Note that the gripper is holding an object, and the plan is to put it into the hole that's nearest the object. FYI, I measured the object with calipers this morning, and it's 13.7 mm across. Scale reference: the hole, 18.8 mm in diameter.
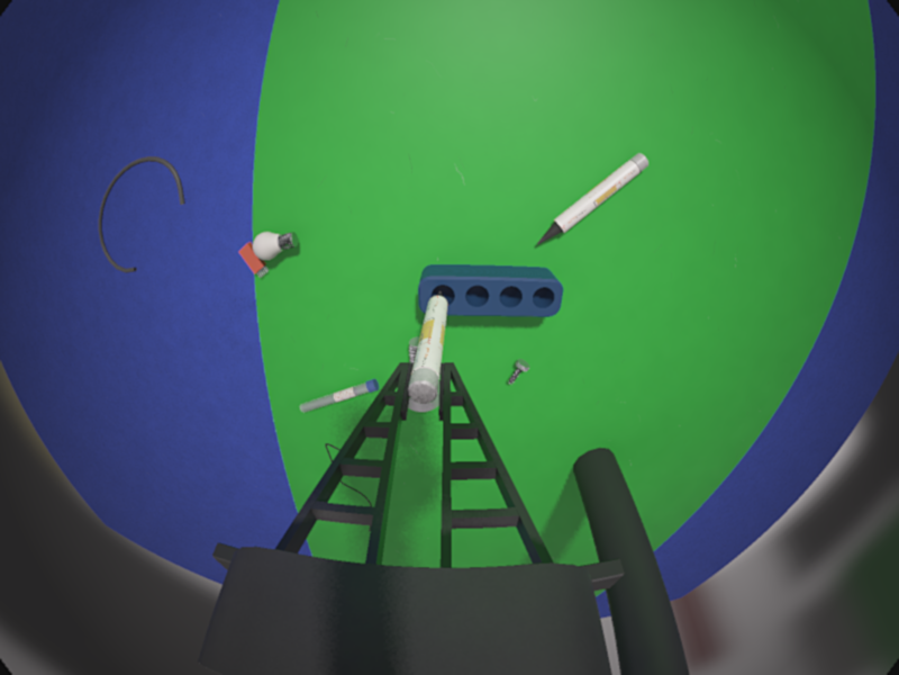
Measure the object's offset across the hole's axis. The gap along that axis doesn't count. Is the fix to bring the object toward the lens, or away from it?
Away from the lens, 3.8 mm.
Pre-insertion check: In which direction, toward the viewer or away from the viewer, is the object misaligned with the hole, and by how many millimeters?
Toward the viewer, 3.8 mm
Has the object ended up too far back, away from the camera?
No
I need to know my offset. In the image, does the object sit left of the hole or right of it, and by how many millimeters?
Left of it, 2.3 mm
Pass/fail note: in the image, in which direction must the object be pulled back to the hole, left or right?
Right
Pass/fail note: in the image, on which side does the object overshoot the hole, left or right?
Left
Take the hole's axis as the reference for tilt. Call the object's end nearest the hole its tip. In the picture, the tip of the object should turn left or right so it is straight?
left
